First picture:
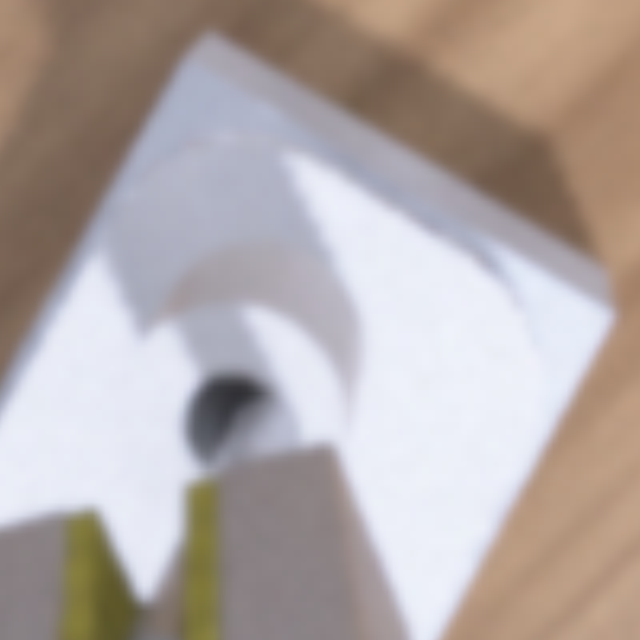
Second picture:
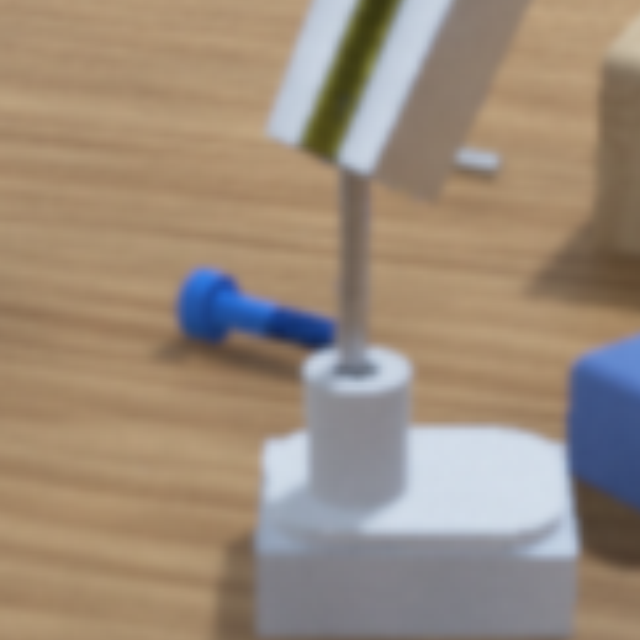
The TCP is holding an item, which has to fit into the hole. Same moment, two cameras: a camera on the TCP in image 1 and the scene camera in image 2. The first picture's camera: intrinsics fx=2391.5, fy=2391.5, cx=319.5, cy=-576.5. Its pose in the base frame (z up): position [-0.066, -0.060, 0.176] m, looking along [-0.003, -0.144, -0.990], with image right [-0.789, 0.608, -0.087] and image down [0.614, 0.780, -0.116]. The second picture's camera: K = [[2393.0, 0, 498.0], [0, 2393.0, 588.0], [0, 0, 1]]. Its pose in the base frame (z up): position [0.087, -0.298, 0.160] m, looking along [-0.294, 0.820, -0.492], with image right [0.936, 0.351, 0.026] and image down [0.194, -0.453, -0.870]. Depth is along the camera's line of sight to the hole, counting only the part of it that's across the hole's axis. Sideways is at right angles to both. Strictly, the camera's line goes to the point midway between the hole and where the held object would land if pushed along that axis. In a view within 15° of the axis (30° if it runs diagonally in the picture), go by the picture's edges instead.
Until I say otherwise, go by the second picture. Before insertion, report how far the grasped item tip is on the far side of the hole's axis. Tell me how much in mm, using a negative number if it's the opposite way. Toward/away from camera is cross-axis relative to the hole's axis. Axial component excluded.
2

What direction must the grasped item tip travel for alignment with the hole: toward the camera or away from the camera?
toward

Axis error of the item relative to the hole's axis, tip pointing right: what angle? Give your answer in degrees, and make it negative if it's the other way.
-1

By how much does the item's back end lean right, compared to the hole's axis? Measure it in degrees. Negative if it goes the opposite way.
1

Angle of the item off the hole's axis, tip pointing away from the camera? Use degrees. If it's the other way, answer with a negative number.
1
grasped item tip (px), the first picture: (267, 435)
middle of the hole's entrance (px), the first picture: (228, 425)
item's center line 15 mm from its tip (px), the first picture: (228, 524)
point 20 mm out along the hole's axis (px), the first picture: (178, 545)
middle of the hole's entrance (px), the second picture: (357, 369)
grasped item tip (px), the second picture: (352, 361)
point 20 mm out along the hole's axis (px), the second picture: (357, 223)
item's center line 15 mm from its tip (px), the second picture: (353, 253)
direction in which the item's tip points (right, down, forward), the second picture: [-0.05, 0.86, 0.51]
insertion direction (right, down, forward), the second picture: [-0.03, 0.87, 0.49]
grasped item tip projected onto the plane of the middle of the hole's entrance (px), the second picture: (352, 362)
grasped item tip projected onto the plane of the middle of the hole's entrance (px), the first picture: (267, 433)

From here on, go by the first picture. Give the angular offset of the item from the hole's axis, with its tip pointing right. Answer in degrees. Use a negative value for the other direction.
1
